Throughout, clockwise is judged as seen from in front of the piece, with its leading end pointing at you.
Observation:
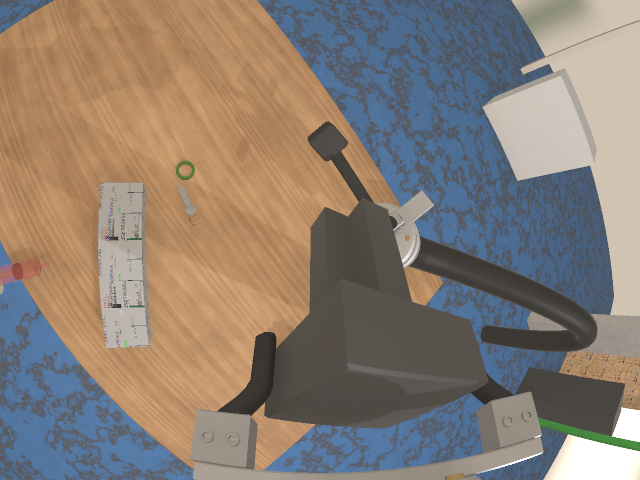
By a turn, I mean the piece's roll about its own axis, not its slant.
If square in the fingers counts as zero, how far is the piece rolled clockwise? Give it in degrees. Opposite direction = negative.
-28
